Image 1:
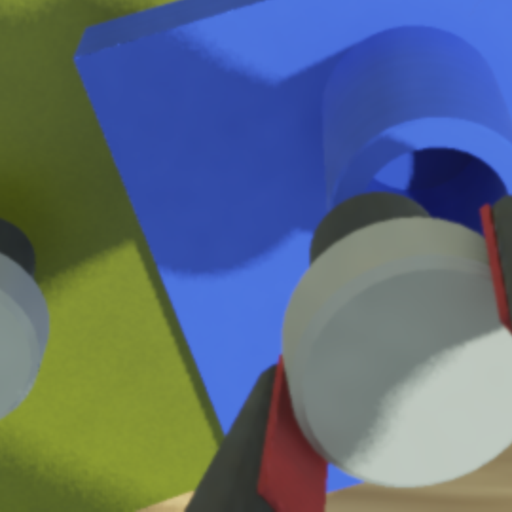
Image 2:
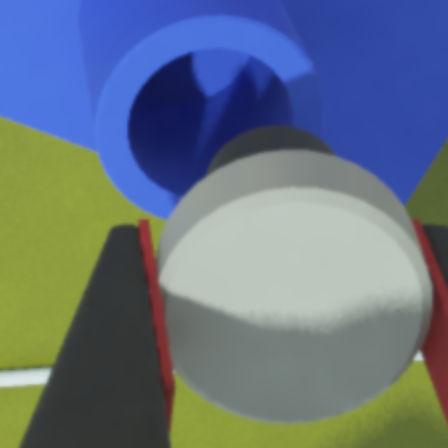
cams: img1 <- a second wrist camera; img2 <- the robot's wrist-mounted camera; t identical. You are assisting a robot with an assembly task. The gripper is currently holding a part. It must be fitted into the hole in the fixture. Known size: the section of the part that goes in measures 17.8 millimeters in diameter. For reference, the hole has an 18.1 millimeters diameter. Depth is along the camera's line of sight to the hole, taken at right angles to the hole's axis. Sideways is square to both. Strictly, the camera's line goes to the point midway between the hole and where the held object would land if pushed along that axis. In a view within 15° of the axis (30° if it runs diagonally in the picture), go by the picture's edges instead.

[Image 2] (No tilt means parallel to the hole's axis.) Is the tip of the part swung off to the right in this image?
Yes.
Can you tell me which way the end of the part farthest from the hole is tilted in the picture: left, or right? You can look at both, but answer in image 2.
Left
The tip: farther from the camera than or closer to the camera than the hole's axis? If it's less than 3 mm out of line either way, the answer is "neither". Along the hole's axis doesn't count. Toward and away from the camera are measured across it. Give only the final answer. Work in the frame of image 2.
farther
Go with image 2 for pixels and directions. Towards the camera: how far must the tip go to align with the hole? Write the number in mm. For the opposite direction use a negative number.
6.2
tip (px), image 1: (374, 252)
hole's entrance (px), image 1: (435, 217)
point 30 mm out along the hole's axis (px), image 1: (467, 360)
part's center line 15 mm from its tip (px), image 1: (399, 317)
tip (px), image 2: (273, 189)
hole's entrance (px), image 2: (209, 125)
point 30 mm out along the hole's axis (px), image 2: (253, 266)
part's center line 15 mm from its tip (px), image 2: (283, 255)
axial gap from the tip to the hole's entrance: 6.9 mm
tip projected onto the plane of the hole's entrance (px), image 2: (263, 160)
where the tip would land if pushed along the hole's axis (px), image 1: (370, 224)
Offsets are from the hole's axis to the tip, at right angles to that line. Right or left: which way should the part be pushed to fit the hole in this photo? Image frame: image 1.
It should be pushed to the right.
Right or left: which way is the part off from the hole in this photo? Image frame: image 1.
It's off to the left.
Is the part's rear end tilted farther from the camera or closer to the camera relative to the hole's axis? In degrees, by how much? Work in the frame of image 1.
1° closer
